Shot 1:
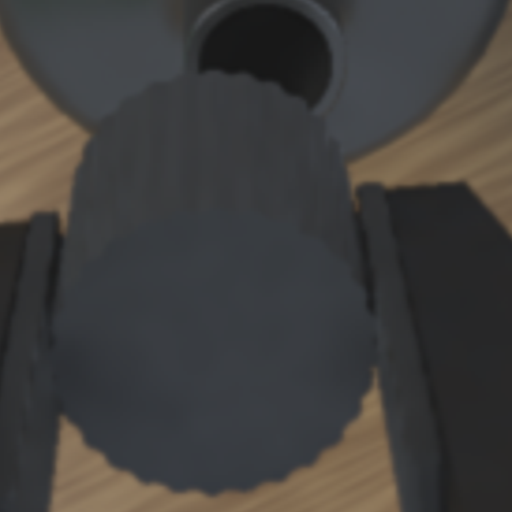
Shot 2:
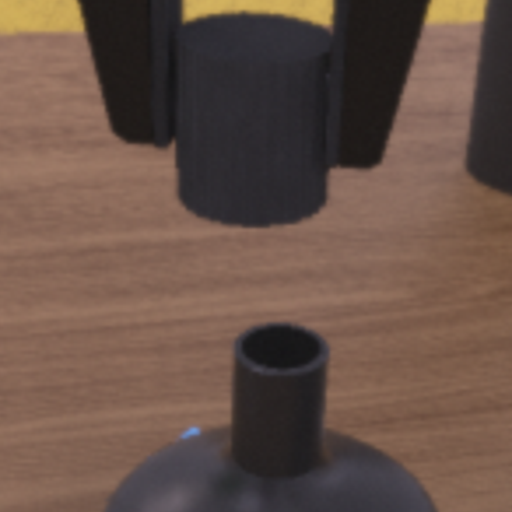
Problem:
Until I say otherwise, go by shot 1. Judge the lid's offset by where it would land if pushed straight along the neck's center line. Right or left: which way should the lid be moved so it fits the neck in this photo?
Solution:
right
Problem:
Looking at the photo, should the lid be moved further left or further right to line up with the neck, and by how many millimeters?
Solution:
Further right, 5 mm
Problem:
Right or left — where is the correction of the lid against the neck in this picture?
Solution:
Right
